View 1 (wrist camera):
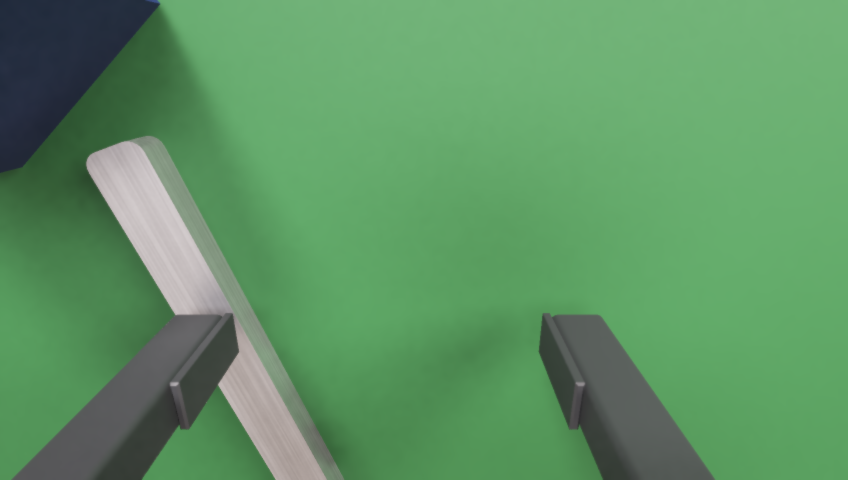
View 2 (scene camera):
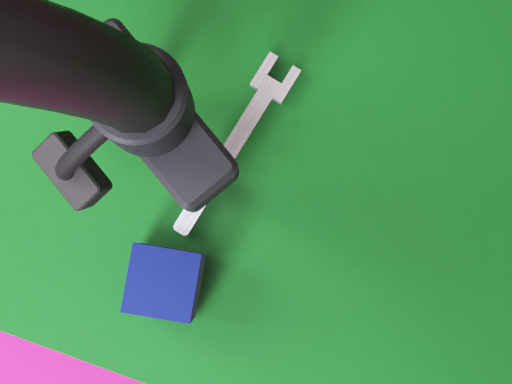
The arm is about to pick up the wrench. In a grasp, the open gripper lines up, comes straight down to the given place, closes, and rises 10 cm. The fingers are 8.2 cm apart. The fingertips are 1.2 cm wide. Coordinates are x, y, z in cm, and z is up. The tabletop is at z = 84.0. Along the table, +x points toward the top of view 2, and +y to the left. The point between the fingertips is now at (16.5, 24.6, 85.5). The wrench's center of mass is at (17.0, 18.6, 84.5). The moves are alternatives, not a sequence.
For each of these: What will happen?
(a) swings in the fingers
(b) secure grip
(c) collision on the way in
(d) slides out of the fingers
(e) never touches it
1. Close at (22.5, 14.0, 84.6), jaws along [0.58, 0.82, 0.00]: b
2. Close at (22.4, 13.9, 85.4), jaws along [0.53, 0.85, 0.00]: e
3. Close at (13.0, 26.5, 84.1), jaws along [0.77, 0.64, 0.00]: c
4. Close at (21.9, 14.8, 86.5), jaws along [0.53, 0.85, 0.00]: e
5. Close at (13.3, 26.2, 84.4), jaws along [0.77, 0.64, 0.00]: c
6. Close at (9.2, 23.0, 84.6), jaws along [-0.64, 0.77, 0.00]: c
